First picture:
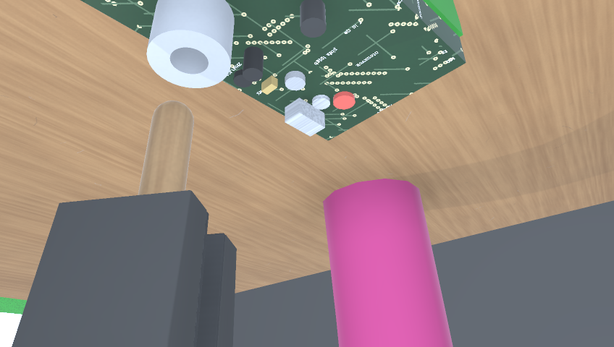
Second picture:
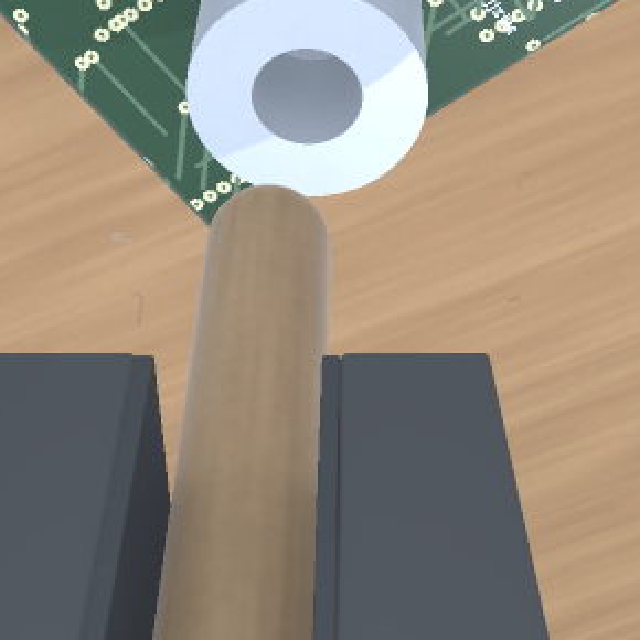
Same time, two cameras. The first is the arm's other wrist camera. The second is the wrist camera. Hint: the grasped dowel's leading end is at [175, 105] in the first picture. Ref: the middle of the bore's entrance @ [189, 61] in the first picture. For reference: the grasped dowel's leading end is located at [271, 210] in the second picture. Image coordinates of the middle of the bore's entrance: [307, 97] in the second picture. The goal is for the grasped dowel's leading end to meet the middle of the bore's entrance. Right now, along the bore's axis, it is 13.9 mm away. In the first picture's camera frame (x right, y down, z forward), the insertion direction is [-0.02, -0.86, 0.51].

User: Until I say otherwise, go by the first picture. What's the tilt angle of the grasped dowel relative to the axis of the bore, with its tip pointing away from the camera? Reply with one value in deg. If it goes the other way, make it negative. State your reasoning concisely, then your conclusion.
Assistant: Tip at [175, 105]
10 mm back along its center line: [169, 146]
If it were straight, that would be at [169, 146]
The difference has a component of 0.1 px farther from the camera
At about 2.79 px/mm, that's 0.1 / 2.79 = 0.0 mm
Its back end leans asin(0.0 / 10) = 0° that way
So: 0

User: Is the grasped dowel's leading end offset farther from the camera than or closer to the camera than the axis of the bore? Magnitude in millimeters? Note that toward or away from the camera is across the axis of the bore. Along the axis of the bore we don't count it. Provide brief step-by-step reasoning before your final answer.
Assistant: The first picture: tip at [175, 105], bore at [189, 61]
The second picture: tip at [271, 210], bore at [307, 97]
Let g be the gap along the axis, d the offset away from the first picture's camera, and s the offset to the right in the first picture
s ≈ -1.4 mm
In the first picture it looks 9.2 mm out along the axis: 0.74 g + 0.68 d + 0.01 s = 9.2
In the second picture it looks -2.0 mm across the axis (right is positive): 0.92 d + 0.39 s = -2.0
Solving: g = 13.9 mm, d = -1.6 mm
So: Closer, 1.6 mm
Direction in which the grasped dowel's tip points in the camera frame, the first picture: [-0.02, -0.86, 0.51]
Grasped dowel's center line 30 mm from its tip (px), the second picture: [244, 550]
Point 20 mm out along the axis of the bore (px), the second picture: [298, 258]
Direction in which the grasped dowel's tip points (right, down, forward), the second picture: [0.00, -0.60, 0.80]
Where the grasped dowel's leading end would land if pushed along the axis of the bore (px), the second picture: [280, 103]
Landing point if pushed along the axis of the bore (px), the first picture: [183, 54]
